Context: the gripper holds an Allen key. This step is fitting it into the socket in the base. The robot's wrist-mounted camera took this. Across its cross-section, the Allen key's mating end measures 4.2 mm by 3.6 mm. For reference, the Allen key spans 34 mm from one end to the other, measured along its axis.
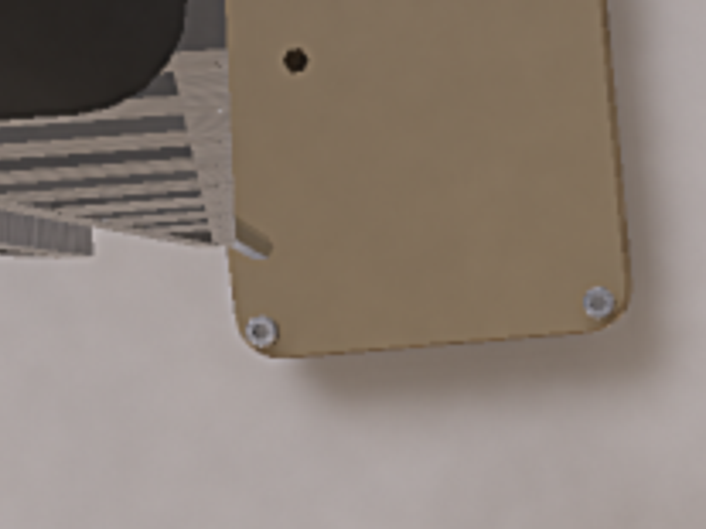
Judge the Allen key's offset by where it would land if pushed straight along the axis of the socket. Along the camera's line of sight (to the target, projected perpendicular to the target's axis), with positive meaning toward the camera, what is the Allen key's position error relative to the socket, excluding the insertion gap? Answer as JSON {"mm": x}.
{"mm": 17.2}

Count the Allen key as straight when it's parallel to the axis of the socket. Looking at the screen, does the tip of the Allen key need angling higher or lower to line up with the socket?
Higher

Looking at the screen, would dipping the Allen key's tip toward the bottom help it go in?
No

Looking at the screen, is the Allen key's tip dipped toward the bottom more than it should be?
Yes

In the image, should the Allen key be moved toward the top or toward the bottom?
Top

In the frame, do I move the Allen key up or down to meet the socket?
up
